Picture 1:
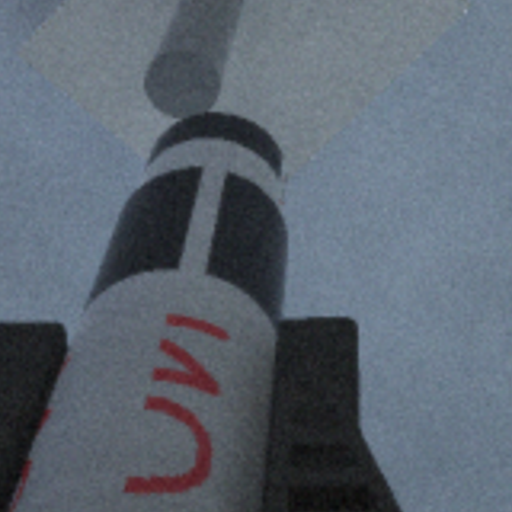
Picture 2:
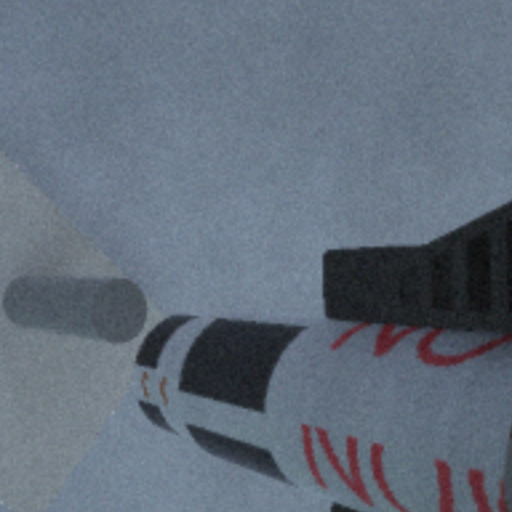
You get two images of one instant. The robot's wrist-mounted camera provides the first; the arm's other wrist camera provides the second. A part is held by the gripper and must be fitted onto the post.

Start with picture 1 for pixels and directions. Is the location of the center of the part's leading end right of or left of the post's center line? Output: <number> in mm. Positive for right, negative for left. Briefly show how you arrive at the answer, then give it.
Leading end at [217, 172], post at [182, 84]
Gap along the axis ≈ 23.3 mm
Pushed straight on, it lands at [234, 98]
Its miss has a component of 54.0 px right
Scale that way ≈ 6.07 px/mm
Offset = 54.0 / 6.07 = 8.9 mm
Answer: 8.9
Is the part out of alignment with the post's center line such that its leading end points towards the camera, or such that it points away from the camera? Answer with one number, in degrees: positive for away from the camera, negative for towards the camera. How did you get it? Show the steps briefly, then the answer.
If it were straight, the part would be seen about 31° from end-on
It's seen about 35° from end-on
Its tail end leans 35 - 31 = 4° away from the camera, so its leading end points towards the camera
Answer: -4
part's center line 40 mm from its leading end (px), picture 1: [164, 409]
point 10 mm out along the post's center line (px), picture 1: [172, 112]
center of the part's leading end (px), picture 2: [185, 373]
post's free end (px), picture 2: [119, 311]
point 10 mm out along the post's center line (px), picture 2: [149, 314]
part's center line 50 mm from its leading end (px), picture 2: [457, 433]
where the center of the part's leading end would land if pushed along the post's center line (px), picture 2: [109, 357]
